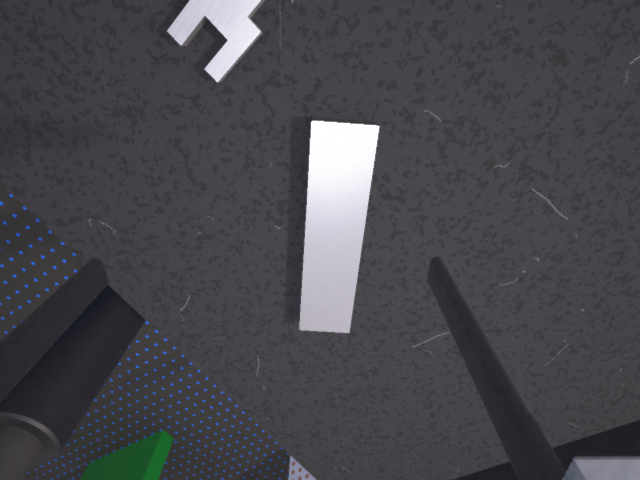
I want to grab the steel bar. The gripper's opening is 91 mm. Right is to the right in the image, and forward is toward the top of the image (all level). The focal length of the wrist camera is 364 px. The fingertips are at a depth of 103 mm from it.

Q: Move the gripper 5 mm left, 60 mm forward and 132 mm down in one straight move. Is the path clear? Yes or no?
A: Yes

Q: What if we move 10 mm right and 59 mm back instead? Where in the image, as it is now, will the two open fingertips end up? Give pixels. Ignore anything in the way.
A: (179, 408) and (432, 408)

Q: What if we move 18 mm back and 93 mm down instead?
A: (207, 205) and (377, 204)

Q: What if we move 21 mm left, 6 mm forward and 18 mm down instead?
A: (66, 225) and (351, 224)

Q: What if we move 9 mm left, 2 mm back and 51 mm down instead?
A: (152, 206) and (374, 205)
